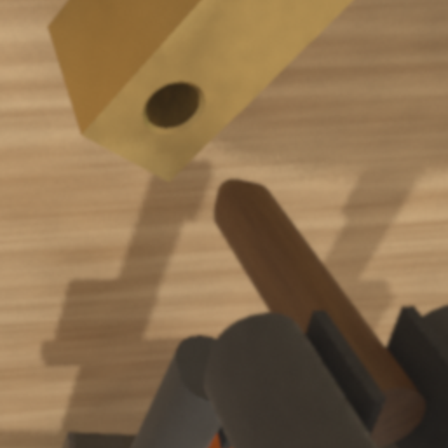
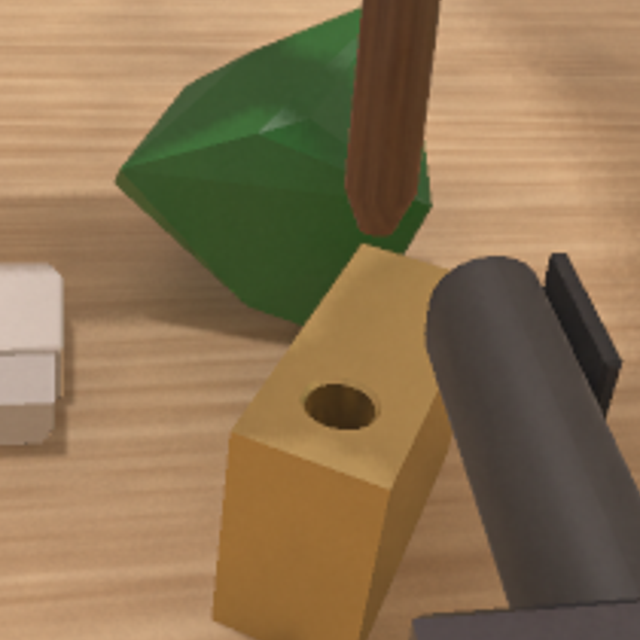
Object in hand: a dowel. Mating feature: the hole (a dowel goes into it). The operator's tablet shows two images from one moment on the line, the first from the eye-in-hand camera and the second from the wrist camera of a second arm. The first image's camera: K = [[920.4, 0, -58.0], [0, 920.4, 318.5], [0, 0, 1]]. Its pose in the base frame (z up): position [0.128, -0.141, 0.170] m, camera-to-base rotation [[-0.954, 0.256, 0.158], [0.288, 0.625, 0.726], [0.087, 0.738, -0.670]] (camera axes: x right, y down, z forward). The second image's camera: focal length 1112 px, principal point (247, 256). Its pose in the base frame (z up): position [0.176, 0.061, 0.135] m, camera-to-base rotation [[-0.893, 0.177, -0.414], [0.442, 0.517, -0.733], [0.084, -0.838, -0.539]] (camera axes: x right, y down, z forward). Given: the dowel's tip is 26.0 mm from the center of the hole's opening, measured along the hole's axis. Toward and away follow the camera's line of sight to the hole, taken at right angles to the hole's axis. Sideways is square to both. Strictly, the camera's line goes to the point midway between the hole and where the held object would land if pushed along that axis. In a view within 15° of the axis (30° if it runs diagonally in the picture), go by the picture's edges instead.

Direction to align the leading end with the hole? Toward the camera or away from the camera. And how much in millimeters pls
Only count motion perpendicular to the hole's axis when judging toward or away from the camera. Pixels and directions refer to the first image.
away, 2 mm
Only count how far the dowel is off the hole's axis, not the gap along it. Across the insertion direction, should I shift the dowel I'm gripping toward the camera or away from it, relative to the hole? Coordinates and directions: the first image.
I should shift it away from the camera.
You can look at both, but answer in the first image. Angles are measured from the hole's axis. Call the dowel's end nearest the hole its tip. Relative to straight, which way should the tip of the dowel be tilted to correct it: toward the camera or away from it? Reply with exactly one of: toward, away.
toward
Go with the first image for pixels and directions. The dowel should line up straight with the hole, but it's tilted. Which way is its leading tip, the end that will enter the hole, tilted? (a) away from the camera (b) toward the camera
a
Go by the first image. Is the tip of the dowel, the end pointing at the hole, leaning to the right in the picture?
No
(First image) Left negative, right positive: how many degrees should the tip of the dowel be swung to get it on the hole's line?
5.2°
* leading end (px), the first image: (230, 190)
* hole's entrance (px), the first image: (173, 108)
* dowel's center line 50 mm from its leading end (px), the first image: (379, 411)
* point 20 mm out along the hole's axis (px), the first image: (205, 180)
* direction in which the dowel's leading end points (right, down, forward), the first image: [-0.09, -0.61, 0.79]
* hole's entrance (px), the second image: (341, 402)
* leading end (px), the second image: (376, 229)
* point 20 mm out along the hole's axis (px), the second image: (361, 281)
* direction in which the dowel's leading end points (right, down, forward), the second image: [-0.06, 0.92, 0.39]
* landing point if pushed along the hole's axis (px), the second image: (348, 389)
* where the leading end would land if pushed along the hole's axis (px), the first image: (186, 94)
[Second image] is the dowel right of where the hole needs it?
yes
